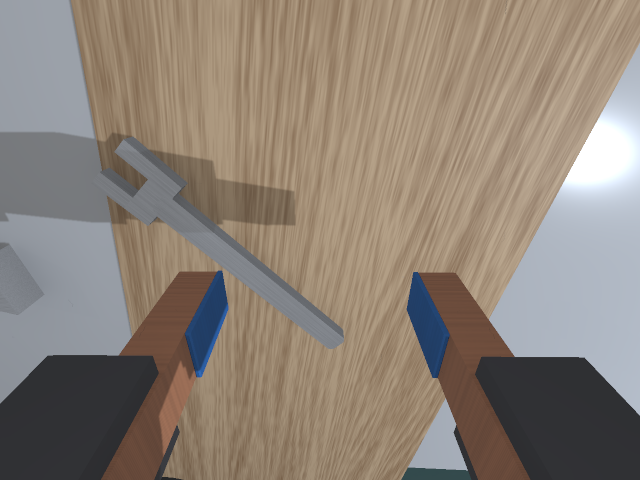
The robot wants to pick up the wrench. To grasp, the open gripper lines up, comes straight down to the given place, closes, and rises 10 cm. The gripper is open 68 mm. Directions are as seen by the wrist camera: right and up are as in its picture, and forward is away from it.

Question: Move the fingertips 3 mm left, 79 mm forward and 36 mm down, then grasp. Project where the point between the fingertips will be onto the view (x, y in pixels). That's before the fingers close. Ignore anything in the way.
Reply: (314, 326)

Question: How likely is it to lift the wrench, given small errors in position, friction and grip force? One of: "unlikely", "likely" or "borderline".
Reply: likely

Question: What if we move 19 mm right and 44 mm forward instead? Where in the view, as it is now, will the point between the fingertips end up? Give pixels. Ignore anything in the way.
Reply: (355, 276)

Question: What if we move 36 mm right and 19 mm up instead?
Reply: (415, 239)

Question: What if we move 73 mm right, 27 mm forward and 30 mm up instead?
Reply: (476, 215)

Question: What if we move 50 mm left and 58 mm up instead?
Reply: (182, 132)

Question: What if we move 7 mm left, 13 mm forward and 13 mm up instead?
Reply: (302, 252)

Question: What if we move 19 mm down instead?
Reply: (317, 340)

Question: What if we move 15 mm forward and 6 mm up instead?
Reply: (318, 269)

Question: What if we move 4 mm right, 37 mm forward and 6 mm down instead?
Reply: (326, 289)
